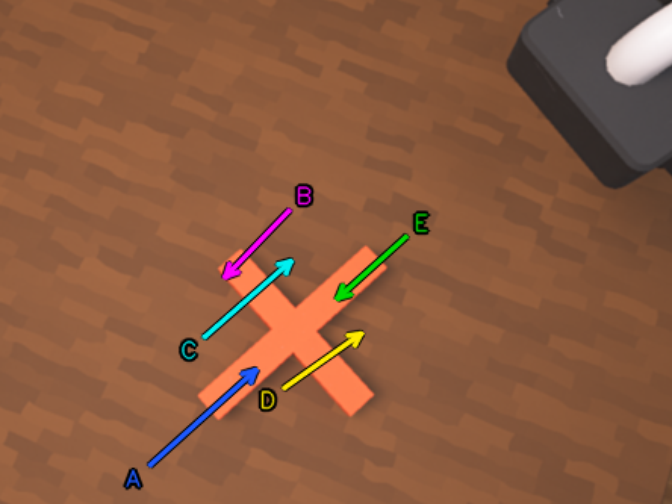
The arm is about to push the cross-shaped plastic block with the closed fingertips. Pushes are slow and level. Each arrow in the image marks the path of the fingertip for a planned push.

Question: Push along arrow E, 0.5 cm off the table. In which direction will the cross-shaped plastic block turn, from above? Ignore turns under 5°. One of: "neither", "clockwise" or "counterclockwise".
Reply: neither
